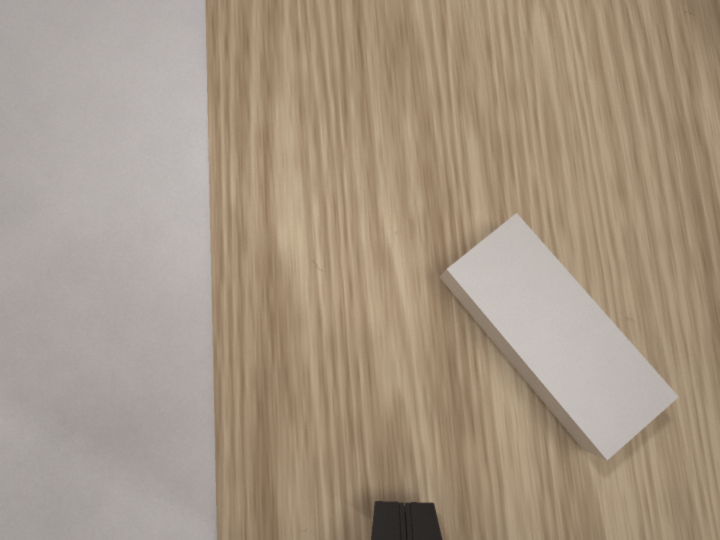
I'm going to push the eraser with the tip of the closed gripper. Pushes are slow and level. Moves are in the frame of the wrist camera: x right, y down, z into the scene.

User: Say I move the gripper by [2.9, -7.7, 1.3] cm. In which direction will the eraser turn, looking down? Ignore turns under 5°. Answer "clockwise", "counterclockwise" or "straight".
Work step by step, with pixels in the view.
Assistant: The push goes from [403, 517] to [510, 199].
In the view, it goes mostly up.
The center of mass is at [550, 332].
The push's line passes left of the center of mass.
Pushing up, left of the center of mass, turns it clockwise.
Answer: clockwise

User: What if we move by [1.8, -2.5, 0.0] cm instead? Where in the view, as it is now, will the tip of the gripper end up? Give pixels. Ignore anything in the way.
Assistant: [480, 413]

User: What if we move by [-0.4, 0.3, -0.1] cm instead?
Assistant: [385, 529]
